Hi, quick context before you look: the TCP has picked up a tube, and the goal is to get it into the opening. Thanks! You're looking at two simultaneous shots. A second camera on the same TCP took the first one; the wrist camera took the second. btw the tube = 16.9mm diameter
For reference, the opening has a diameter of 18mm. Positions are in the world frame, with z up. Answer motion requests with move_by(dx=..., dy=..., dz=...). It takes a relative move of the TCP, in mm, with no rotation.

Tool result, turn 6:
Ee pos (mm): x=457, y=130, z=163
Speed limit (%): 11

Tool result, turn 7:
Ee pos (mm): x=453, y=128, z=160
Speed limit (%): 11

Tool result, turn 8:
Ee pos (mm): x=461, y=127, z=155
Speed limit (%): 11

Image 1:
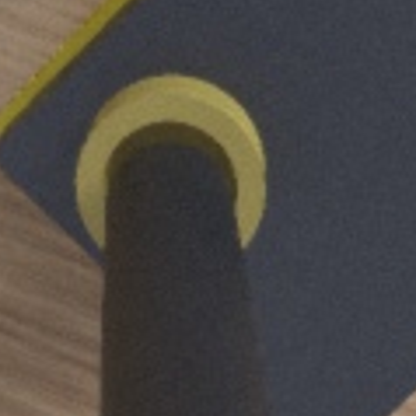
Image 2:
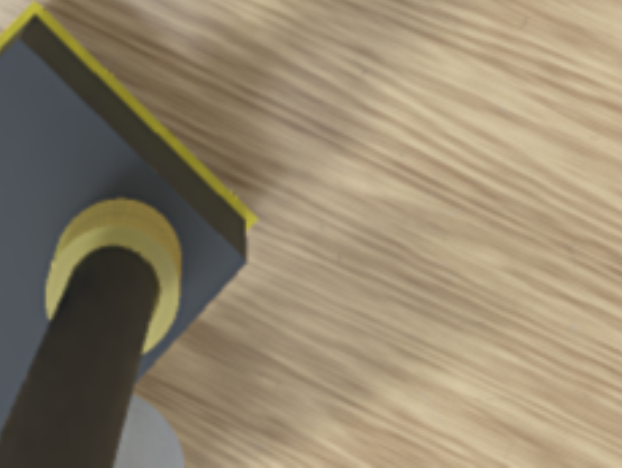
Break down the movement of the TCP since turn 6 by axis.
x=4, y=-3, z=-8

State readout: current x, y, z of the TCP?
x=461, y=127, z=155
